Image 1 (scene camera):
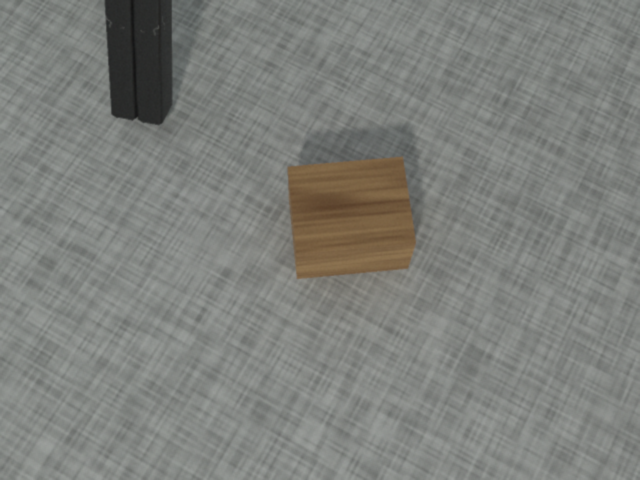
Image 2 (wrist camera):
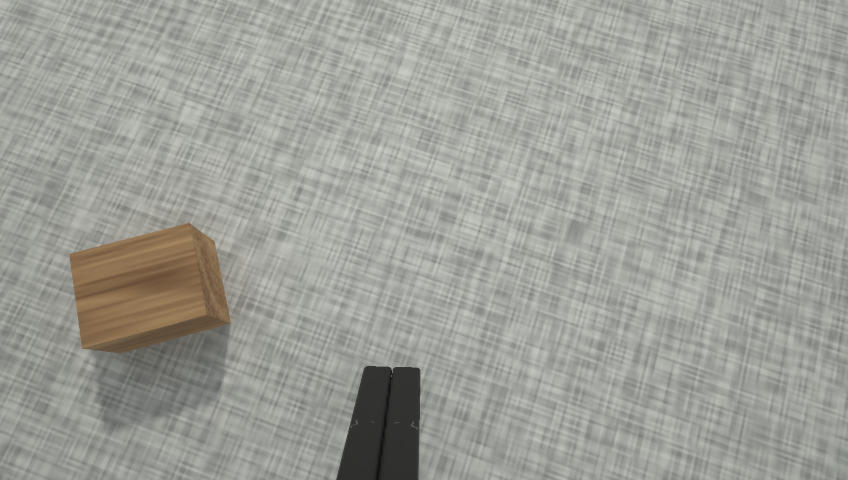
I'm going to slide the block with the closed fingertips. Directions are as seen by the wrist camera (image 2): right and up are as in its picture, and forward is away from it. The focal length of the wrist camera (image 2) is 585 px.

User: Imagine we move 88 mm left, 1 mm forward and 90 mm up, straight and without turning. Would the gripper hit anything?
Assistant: Yes

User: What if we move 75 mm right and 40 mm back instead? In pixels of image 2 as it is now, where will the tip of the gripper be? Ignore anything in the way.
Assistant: [742, 431]

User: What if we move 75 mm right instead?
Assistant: [664, 384]

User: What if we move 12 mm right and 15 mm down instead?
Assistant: [434, 438]
